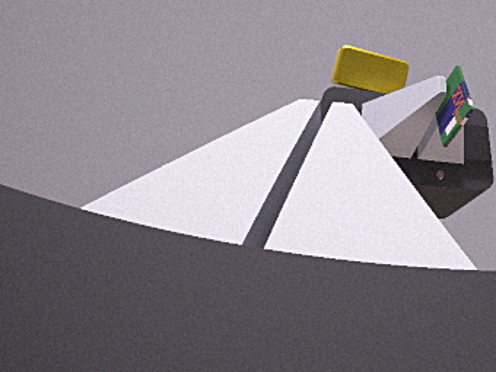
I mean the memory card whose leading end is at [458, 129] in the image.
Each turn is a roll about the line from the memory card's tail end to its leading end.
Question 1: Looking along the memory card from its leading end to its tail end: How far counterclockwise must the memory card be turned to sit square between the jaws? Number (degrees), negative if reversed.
10

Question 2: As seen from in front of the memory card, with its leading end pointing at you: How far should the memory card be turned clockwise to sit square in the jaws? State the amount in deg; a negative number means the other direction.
-10

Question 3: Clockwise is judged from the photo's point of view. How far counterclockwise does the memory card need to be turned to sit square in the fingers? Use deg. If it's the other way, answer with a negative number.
10

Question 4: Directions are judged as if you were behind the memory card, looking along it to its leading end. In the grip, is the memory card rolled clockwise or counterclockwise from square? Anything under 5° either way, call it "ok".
counterclockwise
